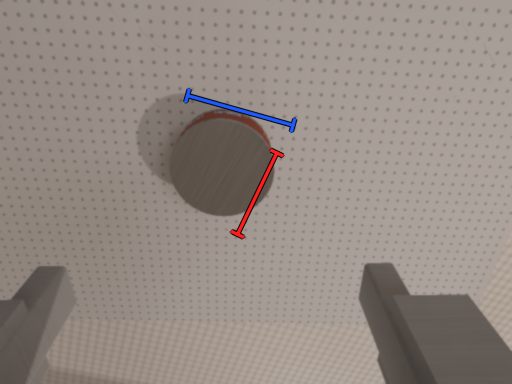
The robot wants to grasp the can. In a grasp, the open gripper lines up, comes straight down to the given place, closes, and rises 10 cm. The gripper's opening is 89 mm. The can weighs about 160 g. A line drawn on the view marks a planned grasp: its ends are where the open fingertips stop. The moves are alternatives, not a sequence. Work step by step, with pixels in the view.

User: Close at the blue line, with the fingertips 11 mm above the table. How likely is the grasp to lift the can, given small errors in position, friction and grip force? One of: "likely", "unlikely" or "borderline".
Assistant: Open fingertips: [187, 95] and [293, 125]
Way in: clear.
The fingers overlap it by 24 mm from their tips.
They meet a corner or a slope.
That's too steep for friction to hold.
Answer: unlikely

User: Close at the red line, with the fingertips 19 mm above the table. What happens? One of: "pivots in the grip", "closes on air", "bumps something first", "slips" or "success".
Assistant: Open fingertips: [237, 234] and [276, 152]
Way in: a finger hits the can at [270, 156].
Answer: bumps something first
